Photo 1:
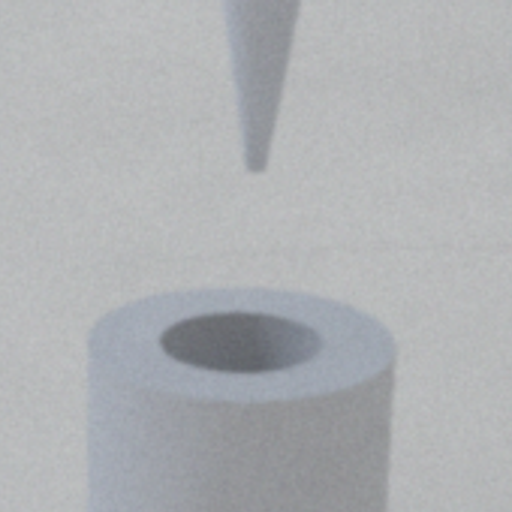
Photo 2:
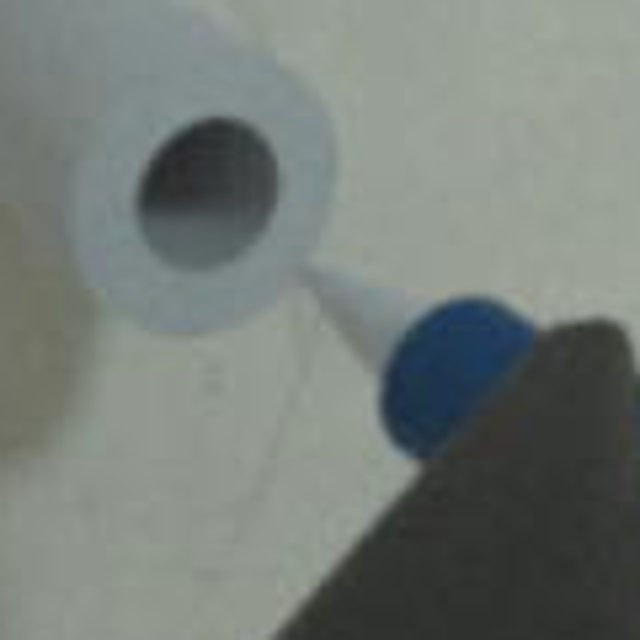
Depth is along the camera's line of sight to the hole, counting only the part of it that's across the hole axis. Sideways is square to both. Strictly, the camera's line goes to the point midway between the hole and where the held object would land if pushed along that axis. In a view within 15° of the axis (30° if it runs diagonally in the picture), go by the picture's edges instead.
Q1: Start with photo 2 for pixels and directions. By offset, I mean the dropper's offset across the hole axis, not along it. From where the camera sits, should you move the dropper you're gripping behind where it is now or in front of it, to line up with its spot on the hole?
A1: In front
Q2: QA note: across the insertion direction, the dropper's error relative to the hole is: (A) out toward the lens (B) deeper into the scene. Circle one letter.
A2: B
